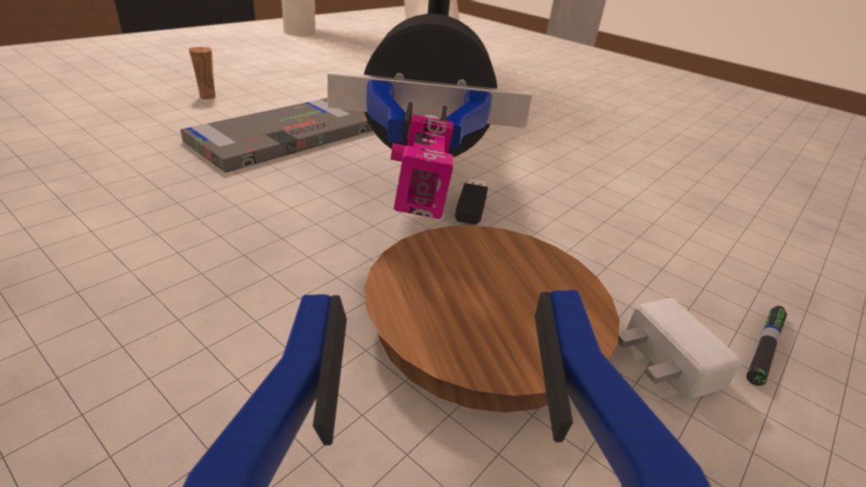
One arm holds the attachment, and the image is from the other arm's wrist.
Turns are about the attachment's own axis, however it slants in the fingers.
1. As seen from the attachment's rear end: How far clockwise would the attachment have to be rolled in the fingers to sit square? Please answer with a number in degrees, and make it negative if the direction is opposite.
+6
